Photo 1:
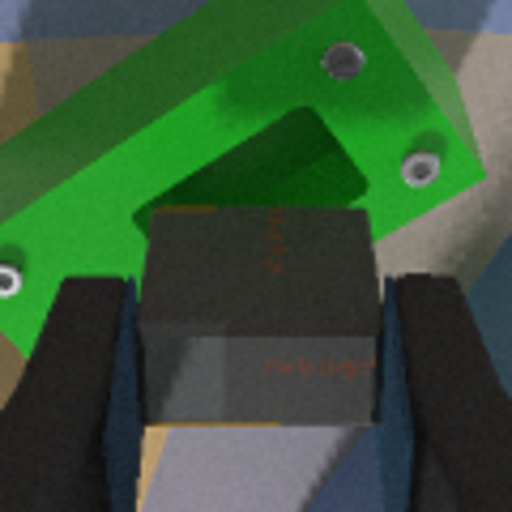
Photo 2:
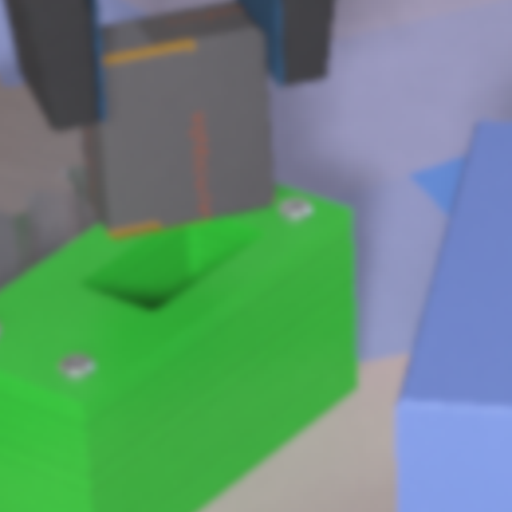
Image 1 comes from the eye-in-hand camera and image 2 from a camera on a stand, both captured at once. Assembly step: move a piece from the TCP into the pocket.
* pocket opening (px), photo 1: [249, 201]
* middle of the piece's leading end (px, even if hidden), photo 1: [260, 251]
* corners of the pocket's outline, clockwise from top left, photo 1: [126, 215], [308, 100], [374, 189], [195, 296]
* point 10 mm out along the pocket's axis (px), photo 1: [248, 246]
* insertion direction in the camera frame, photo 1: [0.00, -0.60, 0.80]
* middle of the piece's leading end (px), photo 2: [182, 208]
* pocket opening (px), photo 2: [172, 258]
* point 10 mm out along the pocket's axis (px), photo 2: [168, 192]
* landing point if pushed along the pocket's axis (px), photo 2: [185, 262]
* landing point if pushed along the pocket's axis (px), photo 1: [260, 214]
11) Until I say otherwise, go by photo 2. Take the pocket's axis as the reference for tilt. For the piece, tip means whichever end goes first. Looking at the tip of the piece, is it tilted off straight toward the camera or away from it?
Toward
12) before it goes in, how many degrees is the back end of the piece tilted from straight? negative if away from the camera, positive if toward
-3°
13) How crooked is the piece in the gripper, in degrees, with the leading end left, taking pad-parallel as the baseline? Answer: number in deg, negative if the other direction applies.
0
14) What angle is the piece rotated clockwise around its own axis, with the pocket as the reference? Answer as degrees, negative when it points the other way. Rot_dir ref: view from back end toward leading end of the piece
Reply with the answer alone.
35
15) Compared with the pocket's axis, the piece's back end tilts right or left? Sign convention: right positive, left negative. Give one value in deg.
-1
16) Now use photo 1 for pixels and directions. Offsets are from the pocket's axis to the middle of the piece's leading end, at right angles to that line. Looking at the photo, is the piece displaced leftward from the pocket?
No
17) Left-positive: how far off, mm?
-1 mm
